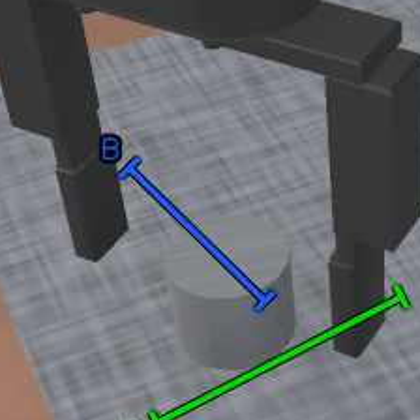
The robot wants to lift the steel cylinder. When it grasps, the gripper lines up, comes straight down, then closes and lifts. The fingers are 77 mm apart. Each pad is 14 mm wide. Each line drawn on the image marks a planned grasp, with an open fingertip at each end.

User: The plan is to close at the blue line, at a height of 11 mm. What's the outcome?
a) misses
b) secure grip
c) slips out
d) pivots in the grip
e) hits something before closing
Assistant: e
